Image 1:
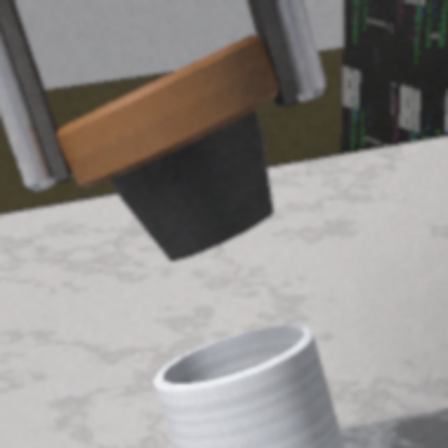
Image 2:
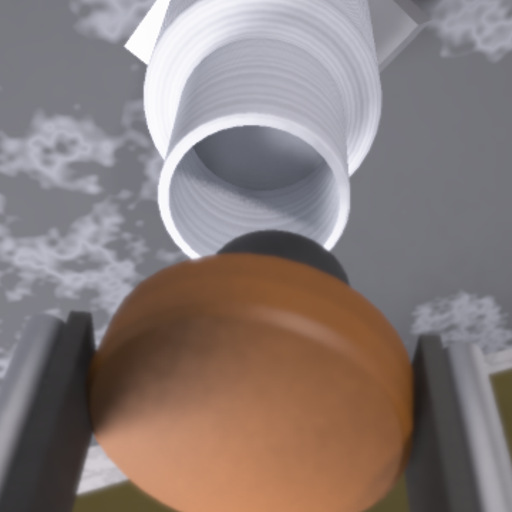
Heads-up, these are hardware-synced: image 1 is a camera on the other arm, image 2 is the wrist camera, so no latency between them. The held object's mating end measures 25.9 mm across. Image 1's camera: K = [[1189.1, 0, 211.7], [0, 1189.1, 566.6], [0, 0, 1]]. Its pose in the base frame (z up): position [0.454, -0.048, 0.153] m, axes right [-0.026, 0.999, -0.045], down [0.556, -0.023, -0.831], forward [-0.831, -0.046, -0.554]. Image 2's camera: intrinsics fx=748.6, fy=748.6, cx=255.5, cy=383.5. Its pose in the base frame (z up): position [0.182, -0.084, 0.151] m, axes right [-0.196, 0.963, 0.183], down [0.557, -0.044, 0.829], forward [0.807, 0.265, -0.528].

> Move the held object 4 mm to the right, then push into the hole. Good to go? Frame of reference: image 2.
Not yet. That move goes the wrong way. Swing the held object's tail end 7 deg to the right, pivoting on its leading end. Shift the held object 4 mm to the left. Then guide it straight in.

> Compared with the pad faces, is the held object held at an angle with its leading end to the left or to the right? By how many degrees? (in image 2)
right, 7 deg
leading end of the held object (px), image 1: [221, 235]
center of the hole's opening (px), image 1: [232, 354]
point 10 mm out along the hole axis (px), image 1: [215, 300]
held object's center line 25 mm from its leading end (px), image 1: [158, 90]
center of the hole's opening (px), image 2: [253, 205]
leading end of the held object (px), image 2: [277, 292]
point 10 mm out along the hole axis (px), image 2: [250, 244]
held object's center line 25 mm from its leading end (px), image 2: [244, 430]
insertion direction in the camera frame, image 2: [0.05, -0.72, 0.69]
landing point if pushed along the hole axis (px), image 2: [281, 208]
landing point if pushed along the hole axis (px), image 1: [255, 347]

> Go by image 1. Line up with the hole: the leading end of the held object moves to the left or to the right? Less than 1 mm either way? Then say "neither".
left
